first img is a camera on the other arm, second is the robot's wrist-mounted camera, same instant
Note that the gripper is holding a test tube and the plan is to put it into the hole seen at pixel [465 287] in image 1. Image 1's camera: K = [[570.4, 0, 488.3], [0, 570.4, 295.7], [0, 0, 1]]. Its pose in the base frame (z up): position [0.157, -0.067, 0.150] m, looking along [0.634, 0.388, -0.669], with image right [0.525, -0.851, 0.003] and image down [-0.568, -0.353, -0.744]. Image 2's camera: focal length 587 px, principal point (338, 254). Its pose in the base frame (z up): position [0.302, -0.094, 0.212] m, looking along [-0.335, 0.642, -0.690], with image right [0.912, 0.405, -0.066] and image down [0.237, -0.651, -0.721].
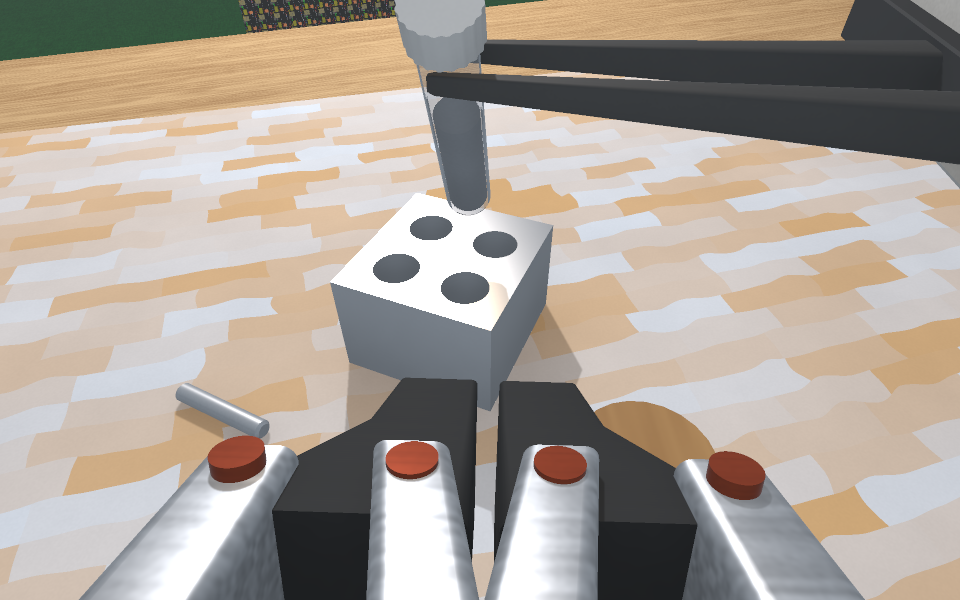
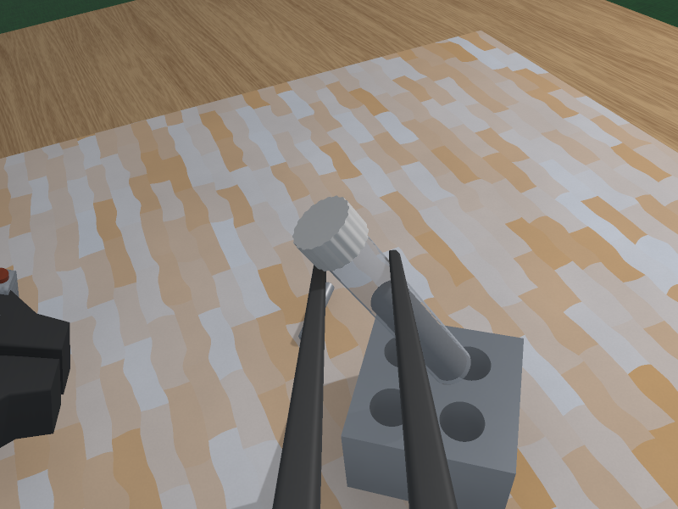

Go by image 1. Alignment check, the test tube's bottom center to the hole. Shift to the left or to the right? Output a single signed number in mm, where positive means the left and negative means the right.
1.9

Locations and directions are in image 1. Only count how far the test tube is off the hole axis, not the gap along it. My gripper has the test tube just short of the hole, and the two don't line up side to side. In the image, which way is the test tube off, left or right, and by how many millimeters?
Right, 1.9 mm

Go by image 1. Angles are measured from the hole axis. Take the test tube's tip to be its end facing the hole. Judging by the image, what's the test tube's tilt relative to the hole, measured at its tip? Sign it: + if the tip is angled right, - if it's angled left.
4°

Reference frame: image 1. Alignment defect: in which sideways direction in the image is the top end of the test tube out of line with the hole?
Left

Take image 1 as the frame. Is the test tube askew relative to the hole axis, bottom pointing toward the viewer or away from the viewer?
Away

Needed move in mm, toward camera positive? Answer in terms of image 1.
19.4 mm

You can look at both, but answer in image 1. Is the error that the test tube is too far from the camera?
Yes
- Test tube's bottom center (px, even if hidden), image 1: (468, 197)
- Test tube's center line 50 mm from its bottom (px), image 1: (452, 87)
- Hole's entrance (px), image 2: (391, 407)
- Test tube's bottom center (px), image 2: (452, 367)
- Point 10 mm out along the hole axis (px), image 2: (391, 390)
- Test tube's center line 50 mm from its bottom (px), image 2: (370, 277)
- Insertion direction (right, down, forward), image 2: [0.07, 0.72, 0.69]
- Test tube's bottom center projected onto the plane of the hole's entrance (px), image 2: (448, 400)
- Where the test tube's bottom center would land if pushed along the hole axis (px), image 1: (470, 248)

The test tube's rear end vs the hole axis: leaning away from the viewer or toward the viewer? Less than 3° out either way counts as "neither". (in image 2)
Toward

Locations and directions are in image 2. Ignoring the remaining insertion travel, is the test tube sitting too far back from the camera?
Yes.

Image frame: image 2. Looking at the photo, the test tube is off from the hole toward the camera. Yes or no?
No
